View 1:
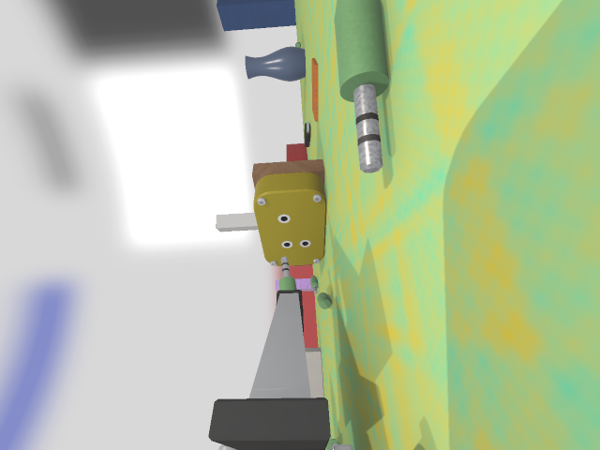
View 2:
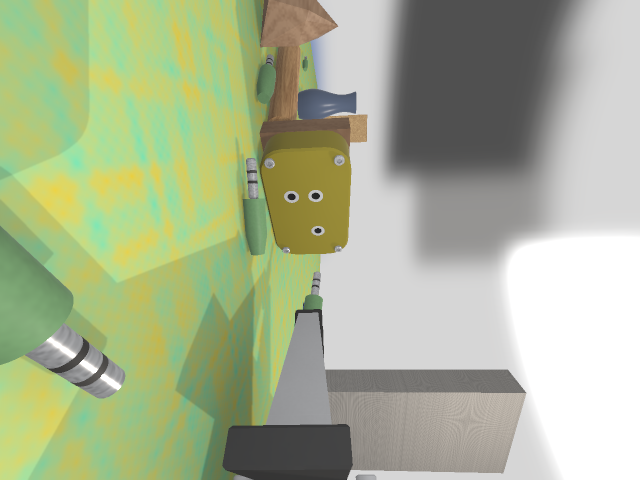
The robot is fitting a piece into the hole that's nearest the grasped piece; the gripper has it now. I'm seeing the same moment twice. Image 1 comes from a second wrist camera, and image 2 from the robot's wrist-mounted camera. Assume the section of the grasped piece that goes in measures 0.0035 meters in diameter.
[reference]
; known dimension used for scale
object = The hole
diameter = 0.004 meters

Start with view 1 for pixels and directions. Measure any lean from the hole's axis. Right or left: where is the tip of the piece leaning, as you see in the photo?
left

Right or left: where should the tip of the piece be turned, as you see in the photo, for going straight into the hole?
right
